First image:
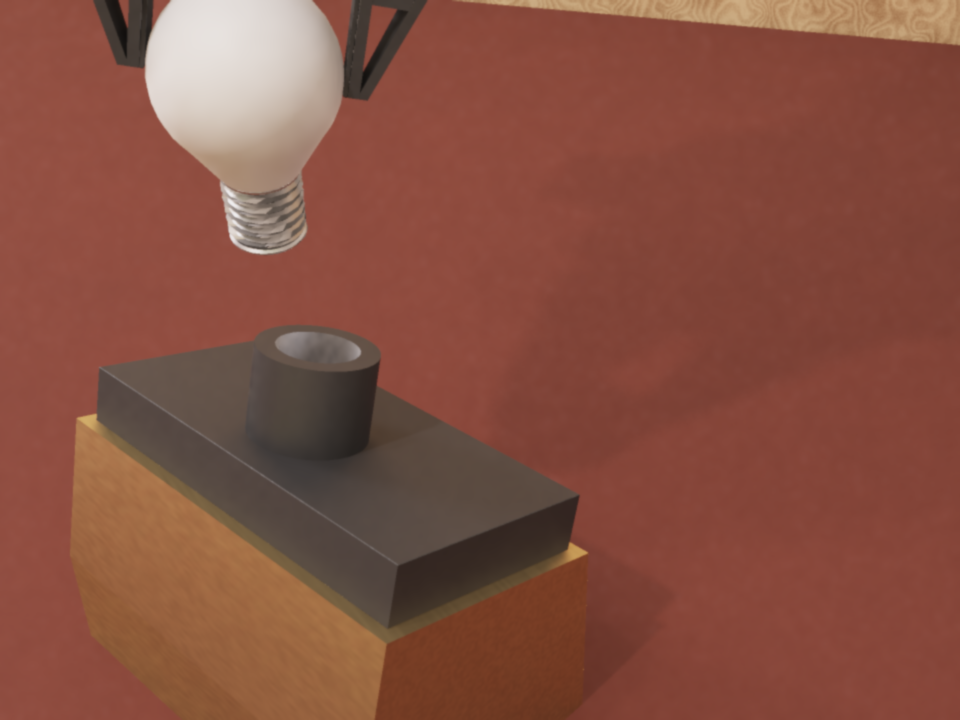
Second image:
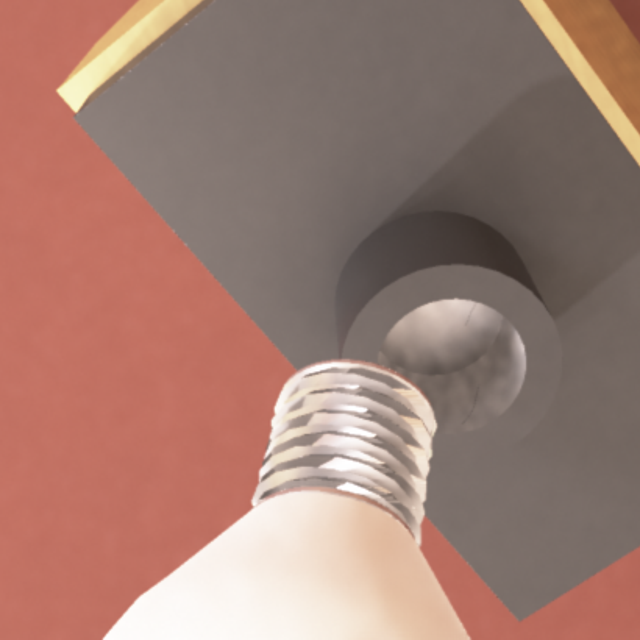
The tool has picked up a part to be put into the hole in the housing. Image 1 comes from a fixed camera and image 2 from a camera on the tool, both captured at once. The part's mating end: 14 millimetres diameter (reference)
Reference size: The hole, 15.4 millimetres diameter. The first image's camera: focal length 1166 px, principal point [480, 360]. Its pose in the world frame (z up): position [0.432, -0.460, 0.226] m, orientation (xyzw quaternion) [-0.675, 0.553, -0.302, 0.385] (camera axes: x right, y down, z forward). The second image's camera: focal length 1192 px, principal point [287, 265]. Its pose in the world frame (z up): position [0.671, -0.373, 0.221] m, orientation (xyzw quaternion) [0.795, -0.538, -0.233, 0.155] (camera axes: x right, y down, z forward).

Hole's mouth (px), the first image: [318, 347]
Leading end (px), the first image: [268, 232]
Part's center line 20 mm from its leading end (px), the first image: [255, 137]
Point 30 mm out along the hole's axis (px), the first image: [338, 184]
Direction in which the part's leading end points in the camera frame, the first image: [-0.02, 0.71, 0.71]
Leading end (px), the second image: [357, 408]
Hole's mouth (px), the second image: [451, 368]
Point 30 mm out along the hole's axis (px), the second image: [499, 533]
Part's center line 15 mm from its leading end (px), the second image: [328, 557]
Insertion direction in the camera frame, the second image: [0.00, -0.36, 0.93]
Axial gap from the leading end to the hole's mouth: 18.7 mm
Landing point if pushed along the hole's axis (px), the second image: [347, 321]
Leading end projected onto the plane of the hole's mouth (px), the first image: [258, 331]
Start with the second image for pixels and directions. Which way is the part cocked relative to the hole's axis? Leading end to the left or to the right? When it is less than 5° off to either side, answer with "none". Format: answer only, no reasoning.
Right
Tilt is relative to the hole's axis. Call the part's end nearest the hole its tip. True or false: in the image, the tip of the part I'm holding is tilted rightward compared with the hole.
True
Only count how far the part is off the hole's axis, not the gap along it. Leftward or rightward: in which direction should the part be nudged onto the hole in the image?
Rightward
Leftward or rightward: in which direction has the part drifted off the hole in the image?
Leftward
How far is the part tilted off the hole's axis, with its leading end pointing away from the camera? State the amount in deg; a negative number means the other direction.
-21
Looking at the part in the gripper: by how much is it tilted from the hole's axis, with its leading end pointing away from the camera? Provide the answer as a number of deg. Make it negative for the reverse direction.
-21
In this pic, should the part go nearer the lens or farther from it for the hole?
Farther
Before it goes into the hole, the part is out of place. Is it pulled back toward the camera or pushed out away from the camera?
Pulled back
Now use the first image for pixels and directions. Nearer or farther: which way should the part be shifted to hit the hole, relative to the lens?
Nearer
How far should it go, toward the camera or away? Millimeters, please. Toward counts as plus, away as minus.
+4.8 mm
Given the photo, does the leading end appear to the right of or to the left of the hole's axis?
Left
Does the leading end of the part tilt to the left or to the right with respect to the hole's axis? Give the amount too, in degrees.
10° right
